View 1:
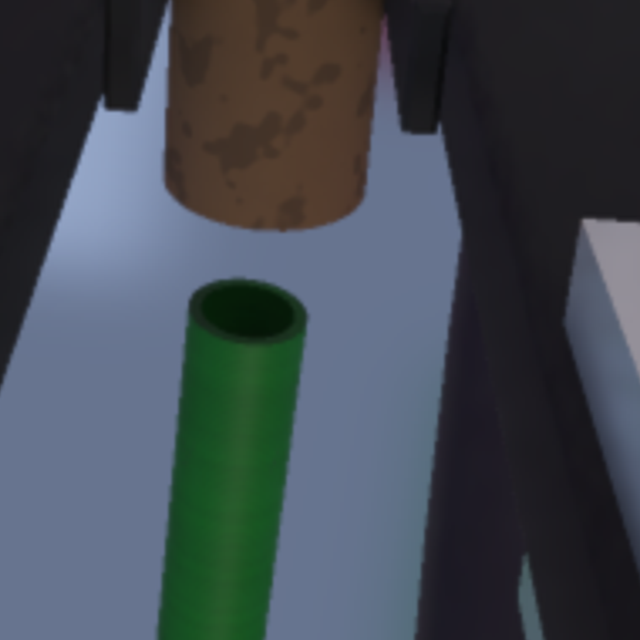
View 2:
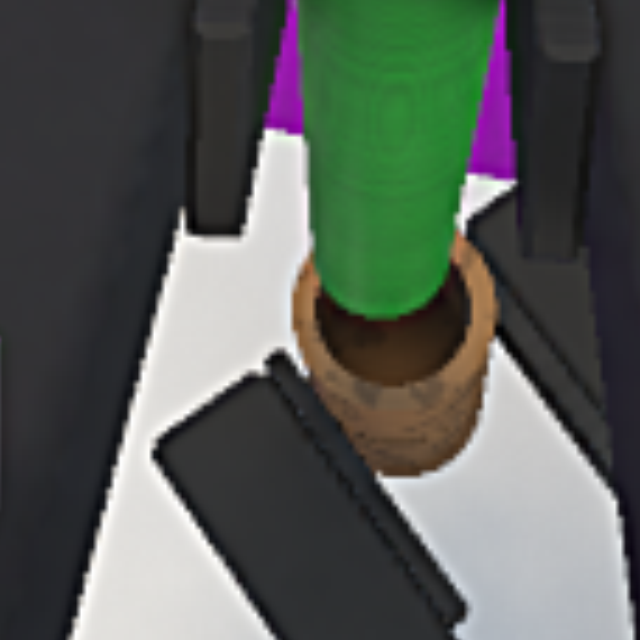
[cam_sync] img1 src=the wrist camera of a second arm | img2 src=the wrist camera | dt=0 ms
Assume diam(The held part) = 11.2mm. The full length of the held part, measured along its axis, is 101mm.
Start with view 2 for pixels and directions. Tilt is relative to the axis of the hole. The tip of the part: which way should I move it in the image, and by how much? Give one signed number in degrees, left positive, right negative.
-2°

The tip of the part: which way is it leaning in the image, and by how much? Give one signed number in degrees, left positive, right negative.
2°

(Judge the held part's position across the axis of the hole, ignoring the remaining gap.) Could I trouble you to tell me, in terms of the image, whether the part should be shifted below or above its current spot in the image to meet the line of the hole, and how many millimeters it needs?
Below, 2.1 mm

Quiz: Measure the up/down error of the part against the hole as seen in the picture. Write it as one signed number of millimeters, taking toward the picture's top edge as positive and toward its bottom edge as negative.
+2.1 mm

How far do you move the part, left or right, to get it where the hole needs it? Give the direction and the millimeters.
0.7 mm right
